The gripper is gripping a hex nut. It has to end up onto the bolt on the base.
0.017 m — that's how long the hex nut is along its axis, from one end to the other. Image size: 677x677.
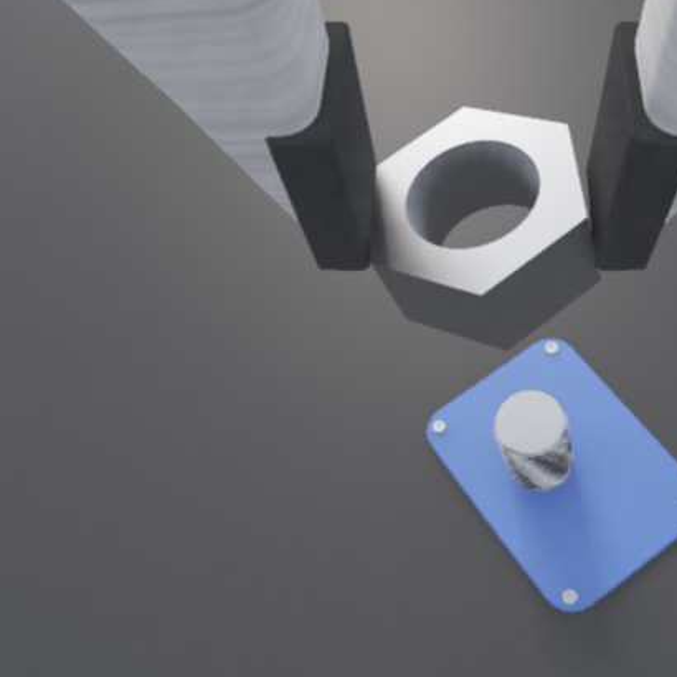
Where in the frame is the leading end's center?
(497, 255)
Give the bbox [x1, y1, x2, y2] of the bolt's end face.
[495, 390, 563, 452]
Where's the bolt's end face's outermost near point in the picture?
(537, 451)
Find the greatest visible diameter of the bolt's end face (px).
68
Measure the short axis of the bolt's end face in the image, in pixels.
62
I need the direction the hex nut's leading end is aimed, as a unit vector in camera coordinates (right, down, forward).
[0.24, 0.61, 0.76]
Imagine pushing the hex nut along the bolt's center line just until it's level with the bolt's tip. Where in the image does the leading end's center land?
(544, 440)
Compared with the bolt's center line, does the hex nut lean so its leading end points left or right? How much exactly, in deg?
5 degrees right
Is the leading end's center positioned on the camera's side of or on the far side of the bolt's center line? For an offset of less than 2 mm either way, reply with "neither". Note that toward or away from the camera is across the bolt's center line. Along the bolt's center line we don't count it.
camera's side
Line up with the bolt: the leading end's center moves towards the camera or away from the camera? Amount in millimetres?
7 mm away
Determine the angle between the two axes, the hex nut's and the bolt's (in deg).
5
